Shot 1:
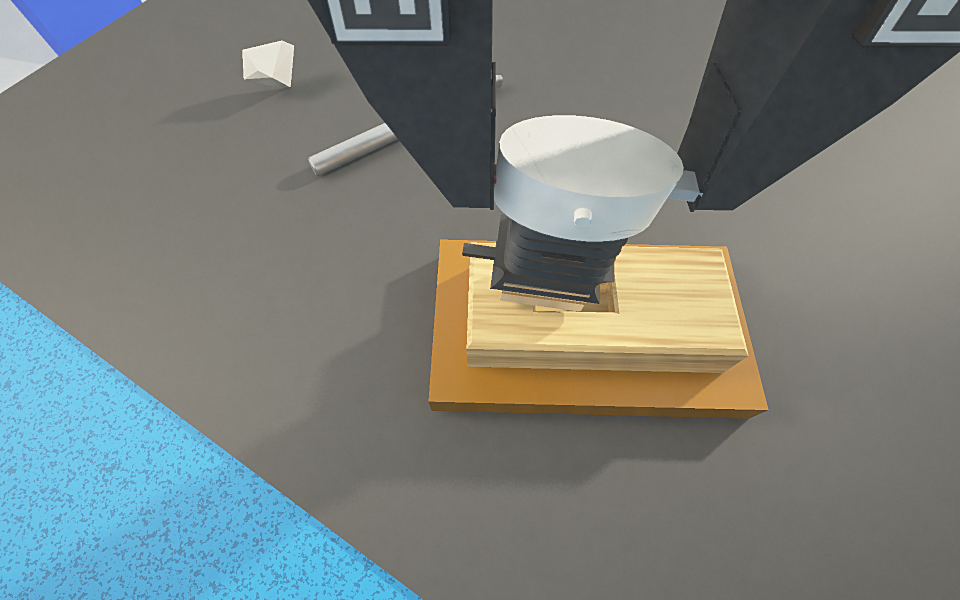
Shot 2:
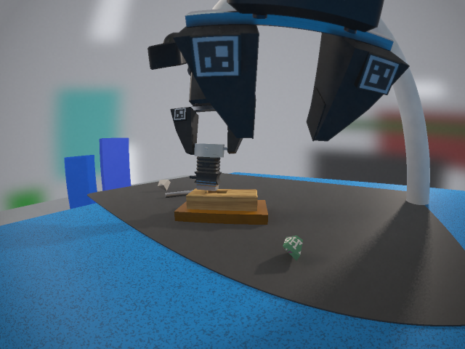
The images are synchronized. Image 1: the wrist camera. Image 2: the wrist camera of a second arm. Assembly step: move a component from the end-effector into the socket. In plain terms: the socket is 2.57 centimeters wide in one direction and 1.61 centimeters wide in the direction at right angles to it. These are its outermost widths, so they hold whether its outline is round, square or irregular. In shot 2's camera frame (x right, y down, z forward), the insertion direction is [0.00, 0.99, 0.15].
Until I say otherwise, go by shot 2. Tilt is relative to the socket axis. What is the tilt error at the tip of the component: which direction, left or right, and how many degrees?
Left, 2.9°
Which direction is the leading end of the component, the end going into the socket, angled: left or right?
left
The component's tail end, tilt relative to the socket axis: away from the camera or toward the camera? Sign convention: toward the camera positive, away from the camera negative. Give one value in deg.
1.2
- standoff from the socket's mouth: 3.1 mm
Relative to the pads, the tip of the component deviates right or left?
left
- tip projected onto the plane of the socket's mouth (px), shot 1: (540, 289)
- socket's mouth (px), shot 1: (574, 288)
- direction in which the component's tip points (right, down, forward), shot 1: [-0.06, 0.44, 0.89]
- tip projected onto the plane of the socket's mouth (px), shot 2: (207, 191)
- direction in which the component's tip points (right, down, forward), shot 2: [-0.05, 0.99, 0.16]
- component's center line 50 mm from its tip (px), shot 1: (581, 181)
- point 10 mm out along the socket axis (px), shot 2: (216, 184)
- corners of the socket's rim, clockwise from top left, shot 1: (534, 266), (610, 268), (616, 311), (536, 309)
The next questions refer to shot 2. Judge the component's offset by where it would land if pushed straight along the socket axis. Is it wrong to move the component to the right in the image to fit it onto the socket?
No
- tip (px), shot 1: (541, 285)
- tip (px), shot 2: (207, 189)
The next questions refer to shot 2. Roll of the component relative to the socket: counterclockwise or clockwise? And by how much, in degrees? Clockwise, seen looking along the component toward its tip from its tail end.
clockwise, 5.7°
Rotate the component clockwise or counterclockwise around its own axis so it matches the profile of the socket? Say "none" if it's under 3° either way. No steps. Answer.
counterclockwise
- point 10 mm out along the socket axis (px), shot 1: (580, 272)
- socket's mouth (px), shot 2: (216, 191)
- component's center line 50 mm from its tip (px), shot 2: (209, 150)
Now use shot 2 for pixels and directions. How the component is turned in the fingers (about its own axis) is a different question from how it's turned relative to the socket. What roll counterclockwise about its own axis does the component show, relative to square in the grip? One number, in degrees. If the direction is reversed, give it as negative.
-5.8
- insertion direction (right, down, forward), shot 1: [-0.01, 0.45, 0.89]
